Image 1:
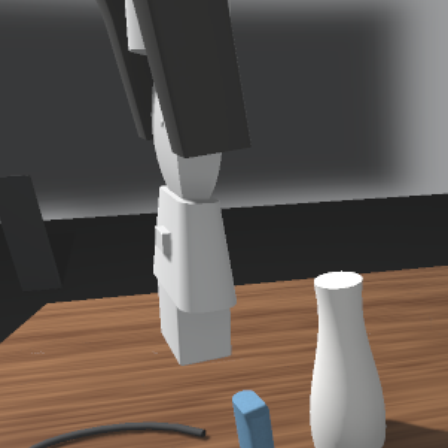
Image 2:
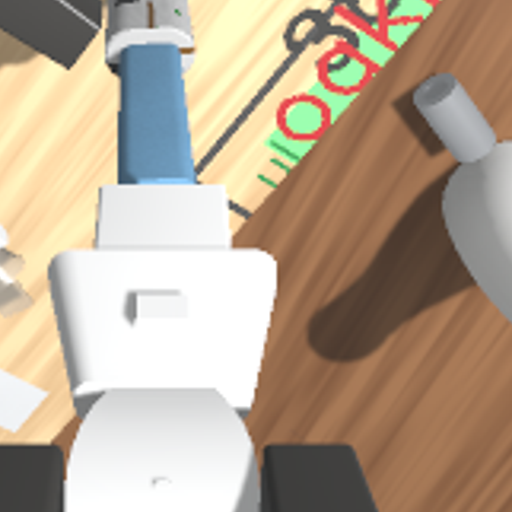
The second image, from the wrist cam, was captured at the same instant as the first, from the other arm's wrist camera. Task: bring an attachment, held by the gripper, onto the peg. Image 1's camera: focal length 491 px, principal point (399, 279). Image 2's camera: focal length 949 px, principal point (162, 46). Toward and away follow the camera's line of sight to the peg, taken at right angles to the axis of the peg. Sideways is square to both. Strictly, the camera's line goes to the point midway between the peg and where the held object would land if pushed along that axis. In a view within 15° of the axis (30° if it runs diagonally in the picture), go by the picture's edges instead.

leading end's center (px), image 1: (195, 343)
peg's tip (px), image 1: (250, 403)
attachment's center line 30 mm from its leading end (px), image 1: (188, 199)
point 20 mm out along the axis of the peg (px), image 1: (237, 324)
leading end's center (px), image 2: (162, 211)
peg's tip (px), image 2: (156, 193)
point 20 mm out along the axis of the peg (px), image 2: (161, 273)
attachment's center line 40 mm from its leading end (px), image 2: (162, 478)
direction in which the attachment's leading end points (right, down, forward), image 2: [0.00, -0.51, 0.86]
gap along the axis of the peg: 18.3 mm
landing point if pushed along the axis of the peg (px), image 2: (158, 143)
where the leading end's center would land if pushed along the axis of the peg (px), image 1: (209, 418)

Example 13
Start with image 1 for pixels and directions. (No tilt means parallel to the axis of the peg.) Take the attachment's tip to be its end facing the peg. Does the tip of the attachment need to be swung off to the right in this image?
Yes.

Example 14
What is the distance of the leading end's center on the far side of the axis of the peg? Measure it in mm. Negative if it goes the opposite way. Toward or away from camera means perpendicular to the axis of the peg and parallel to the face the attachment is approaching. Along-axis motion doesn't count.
-1.7

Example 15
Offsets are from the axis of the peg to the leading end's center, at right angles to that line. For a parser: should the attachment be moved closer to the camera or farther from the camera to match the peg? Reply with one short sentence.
It should be moved farther from the camera.

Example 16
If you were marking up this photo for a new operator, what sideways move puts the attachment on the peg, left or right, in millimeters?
Right, 8.9 mm

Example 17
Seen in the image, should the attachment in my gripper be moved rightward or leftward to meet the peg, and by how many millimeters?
Rightward, 8.9 mm
